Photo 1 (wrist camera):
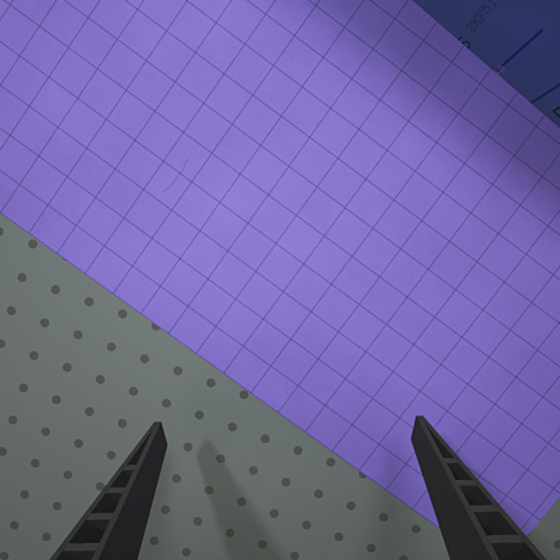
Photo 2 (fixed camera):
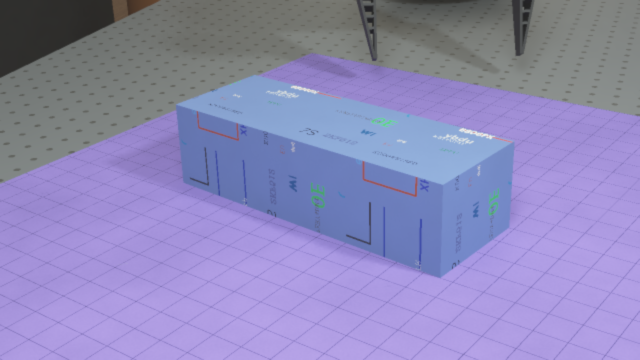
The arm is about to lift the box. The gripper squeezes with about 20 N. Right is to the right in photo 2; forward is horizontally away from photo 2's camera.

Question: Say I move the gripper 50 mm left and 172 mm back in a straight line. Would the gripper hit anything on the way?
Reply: Yes.
